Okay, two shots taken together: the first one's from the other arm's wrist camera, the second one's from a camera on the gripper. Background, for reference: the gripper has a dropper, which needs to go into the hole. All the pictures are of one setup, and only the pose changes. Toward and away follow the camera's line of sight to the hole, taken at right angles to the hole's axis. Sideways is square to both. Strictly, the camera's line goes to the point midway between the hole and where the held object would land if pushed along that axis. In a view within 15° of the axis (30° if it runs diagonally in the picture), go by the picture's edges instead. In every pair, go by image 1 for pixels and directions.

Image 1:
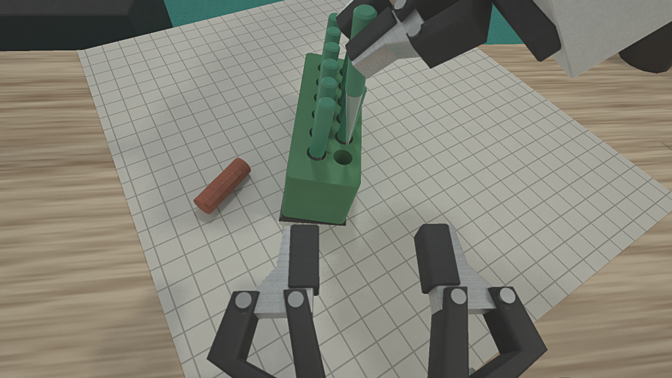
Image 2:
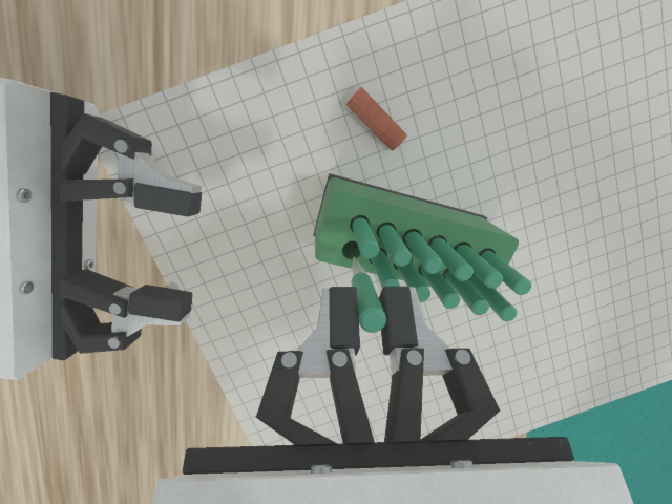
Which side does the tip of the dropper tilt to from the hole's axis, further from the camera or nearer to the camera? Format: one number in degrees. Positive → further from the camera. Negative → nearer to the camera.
5
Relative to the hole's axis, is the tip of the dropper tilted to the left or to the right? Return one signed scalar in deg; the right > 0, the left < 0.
6

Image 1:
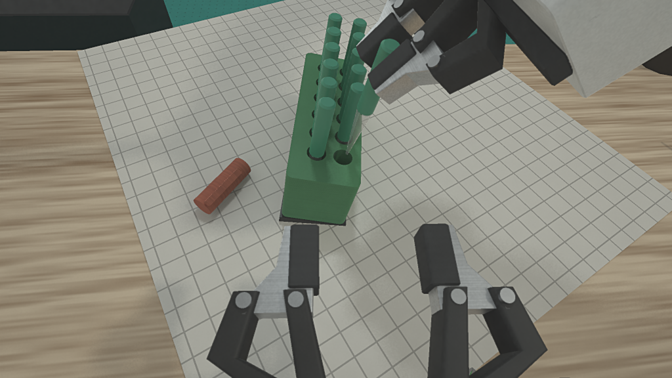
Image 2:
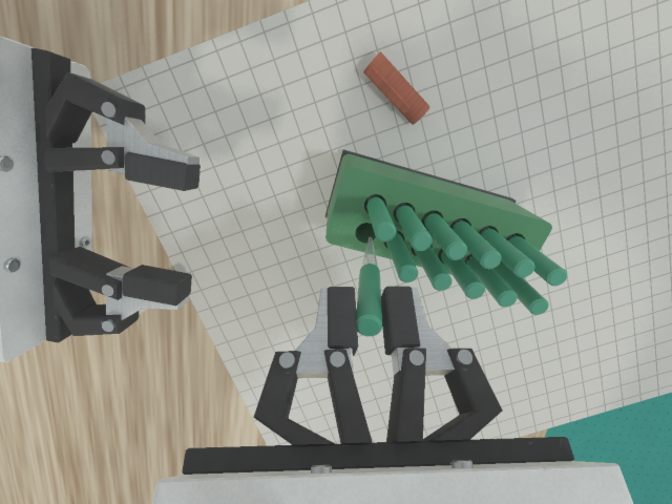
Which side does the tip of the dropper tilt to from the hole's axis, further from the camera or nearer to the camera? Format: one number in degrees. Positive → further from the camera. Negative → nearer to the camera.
5
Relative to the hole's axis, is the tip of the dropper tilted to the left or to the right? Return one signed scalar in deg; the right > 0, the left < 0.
-3

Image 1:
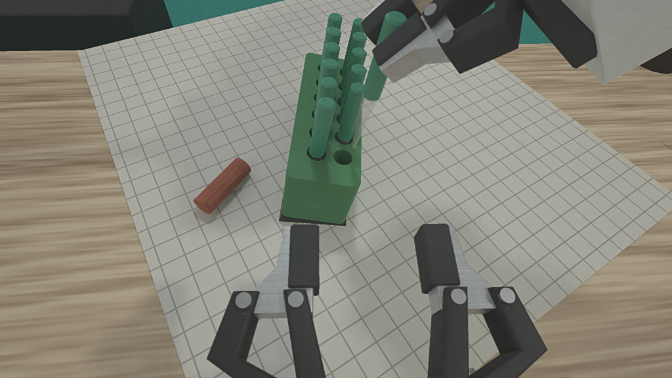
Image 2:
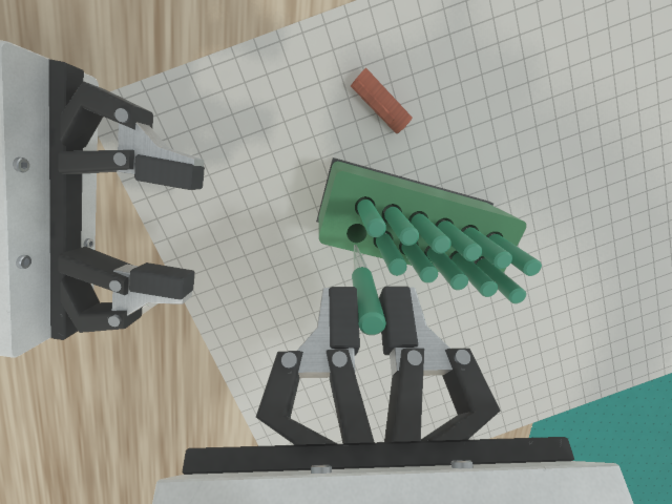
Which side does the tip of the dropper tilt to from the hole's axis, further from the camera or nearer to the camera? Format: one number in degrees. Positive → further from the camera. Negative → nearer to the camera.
2
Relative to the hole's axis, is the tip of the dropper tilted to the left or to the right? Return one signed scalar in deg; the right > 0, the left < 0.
0

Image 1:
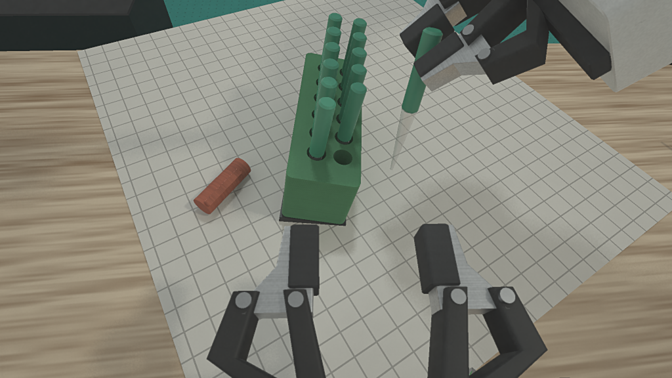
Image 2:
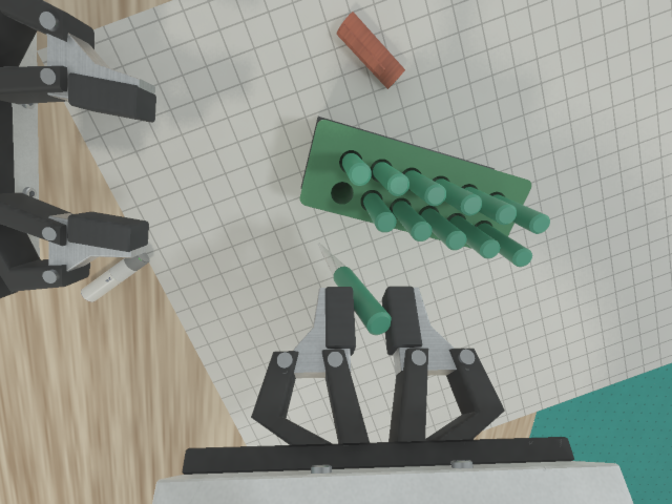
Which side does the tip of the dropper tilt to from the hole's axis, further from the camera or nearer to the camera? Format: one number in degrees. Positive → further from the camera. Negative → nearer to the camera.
-12
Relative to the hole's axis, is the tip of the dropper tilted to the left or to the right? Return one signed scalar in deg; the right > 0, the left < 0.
8

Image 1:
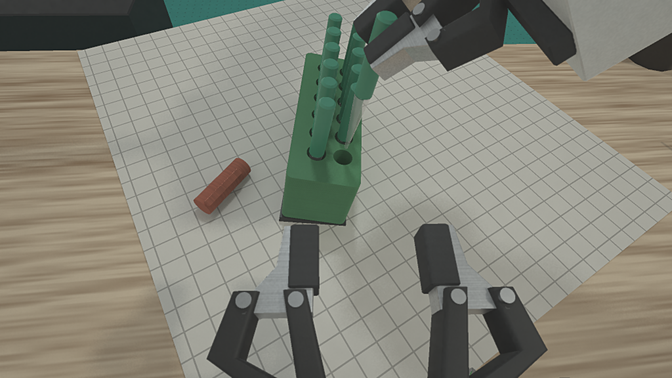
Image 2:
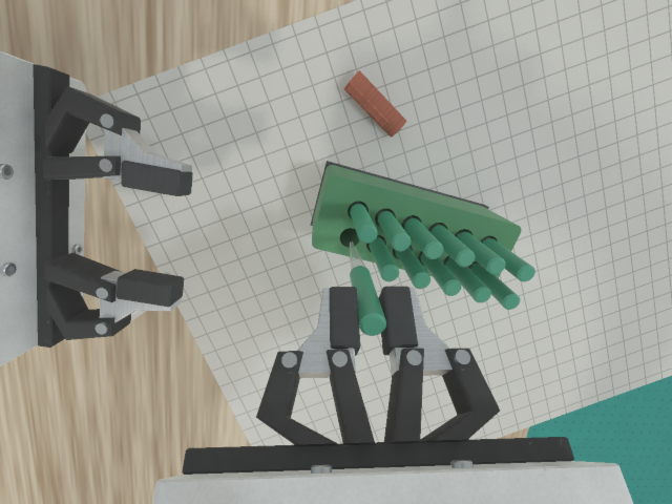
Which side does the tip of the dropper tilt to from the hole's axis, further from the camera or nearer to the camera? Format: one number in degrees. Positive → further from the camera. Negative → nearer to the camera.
0
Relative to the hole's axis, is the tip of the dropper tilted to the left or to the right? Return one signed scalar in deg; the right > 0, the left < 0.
0
